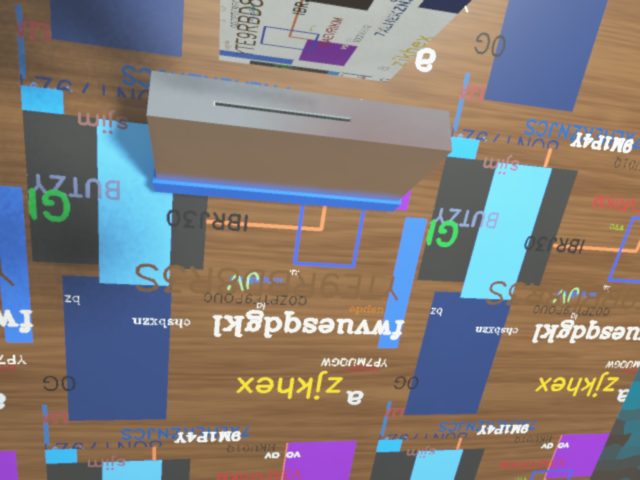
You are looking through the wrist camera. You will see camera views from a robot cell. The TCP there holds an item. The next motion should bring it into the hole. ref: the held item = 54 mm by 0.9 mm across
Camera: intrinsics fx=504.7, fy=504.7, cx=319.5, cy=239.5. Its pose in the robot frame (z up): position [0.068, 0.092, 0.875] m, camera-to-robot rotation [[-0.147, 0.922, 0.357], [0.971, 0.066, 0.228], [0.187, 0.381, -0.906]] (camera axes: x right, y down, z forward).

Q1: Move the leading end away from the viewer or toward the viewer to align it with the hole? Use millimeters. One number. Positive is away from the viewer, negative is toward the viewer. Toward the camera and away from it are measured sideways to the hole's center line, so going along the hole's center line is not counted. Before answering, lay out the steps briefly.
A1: Leading end at [306, 70], hole at [284, 111]
Gap along the axis ≈ 41.7 mm
Pushed straight in, it lands at [283, 133]
Its miss has a component of 20.5 px toward the viewer
Scale that way ≈ 2.2 px/mm
Offset = 20.5 / 2.2 = 9.3 mm
Answer: +9.3
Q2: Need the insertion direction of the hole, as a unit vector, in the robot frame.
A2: [0.63, 0.00, -0.78]
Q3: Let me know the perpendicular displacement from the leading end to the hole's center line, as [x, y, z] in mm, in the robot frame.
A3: [-7.5, 0.2, -6.0]
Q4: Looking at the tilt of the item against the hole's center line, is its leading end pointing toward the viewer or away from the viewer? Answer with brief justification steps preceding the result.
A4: If it were straight, the item would be seen about 37° from end-on
It's seen about 22° from end-on
Its tail end leans 37 - 22 = 15° toward the viewer, so its leading end points away from the viewer
Answer: Away
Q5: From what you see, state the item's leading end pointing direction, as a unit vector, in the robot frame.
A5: [0.39, 0.03, -0.92]
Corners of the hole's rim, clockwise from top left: [217, 101], [347, 118], [347, 121], [217, 104]
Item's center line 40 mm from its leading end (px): [335, 12]
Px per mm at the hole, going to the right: 2.5
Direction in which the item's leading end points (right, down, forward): [-0.20, 0.02, 0.98]
